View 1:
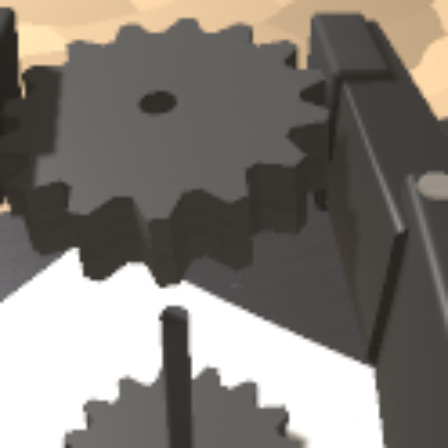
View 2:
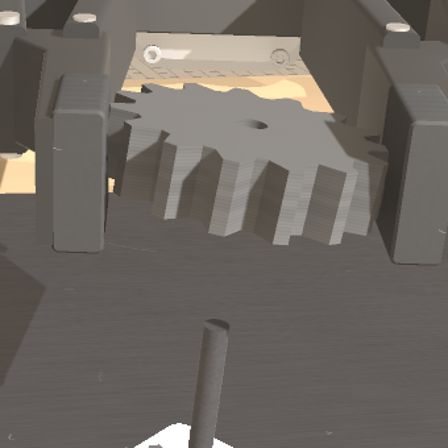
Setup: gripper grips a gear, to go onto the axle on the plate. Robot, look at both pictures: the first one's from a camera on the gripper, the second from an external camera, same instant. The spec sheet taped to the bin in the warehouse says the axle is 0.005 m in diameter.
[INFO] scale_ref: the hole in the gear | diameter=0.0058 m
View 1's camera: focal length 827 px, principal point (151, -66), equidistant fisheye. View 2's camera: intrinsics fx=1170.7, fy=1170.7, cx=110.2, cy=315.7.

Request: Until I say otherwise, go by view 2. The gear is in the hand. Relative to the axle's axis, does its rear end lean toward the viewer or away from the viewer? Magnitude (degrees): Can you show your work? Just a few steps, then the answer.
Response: If it were straight, the gear would be seen about 70° from end-on
It's seen about 72° from end-on
Its rear end leans 72 - 70 = 2° away from the viewer, so its bottom points toward the viewer
Answer: Away, 2°

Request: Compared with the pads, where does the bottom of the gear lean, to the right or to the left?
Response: Left

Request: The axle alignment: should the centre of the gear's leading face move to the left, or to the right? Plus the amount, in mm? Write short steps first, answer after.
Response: Bottom at (237, 190), axle at (216, 325)
Gap along the axis ≈ 29.1 mm
Pushed straight on, it lands at (218, 334)
Its miss has a component of 2.6 px to the right
Scale that way ≈ 5.29 px/mm
Offset = 2.6 / 5.29 = 0.5 mm
Answer: Left, 0.5 mm

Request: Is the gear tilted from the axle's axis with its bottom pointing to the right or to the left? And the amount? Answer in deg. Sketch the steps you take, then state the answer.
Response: Bottom at (237, 190)
10 mm back along its center line: (249, 136)
If it were straight, that would be at (244, 136)
The difference has a component of 4.1 px to the right
At about 5.79 px/mm, that's 4.1 / 5.79 = 0.7 mm
Its rear end leans asin(0.7 / 10) = 4° that way, so its bottom points to the left
Answer: Left, 4°

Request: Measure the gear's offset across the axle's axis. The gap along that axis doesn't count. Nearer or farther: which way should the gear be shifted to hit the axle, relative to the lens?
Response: Farther

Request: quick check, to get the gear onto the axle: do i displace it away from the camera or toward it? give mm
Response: away from the camera, 3.9 mm
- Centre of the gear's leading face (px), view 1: (167, 167)
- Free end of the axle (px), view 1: (174, 315)
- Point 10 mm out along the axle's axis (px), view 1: (172, 274)
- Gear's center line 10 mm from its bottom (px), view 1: (159, 115)
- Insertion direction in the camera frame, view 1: [0.05, 0.93, 0.36]
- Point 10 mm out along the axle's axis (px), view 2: (223, 278)
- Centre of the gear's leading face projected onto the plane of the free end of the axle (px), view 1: (173, 299)
